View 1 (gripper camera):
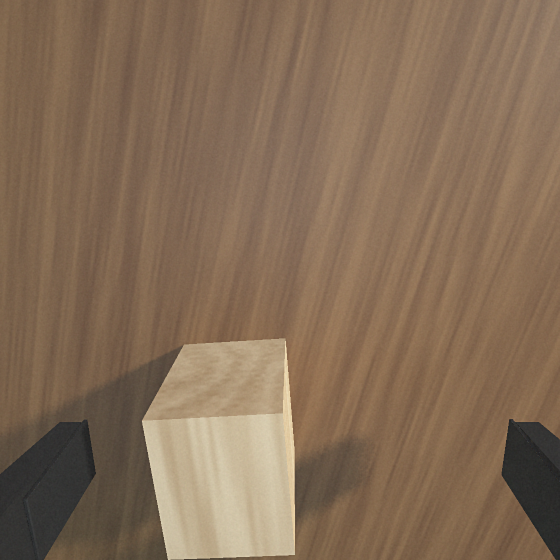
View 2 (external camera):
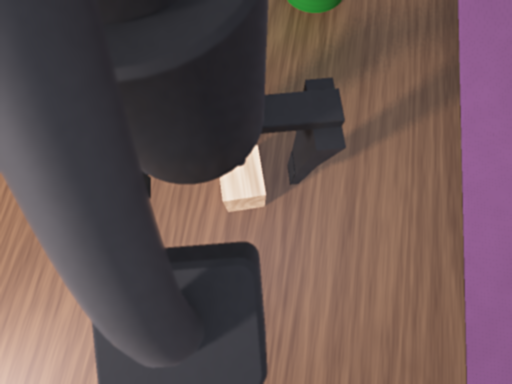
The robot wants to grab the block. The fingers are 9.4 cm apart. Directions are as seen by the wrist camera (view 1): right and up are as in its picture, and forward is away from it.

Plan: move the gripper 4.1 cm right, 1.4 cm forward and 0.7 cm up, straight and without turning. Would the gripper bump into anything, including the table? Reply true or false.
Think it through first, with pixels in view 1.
Path of the gripper's tip: (295, 447) to (451, 399)
Height above the table: 2.2 cm to 0.5 cm
After 2.1 cm, a finger hits the block at (150, 454).
Answer: true
